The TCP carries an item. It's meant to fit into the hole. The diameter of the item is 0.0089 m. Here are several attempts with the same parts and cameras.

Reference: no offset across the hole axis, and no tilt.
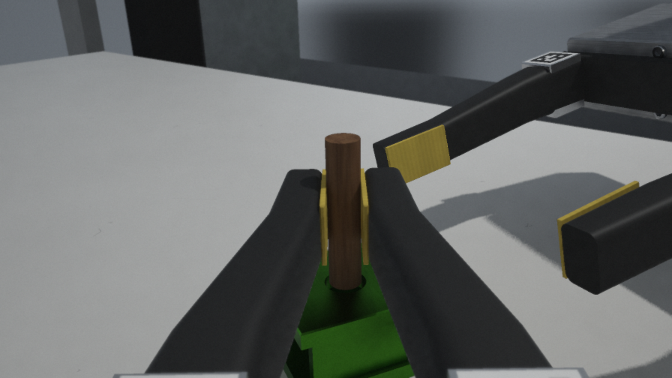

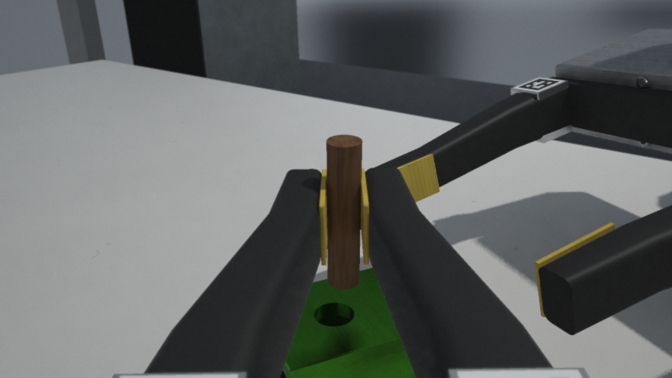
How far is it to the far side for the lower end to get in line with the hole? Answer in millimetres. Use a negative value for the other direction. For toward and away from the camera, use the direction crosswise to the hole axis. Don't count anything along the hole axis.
0
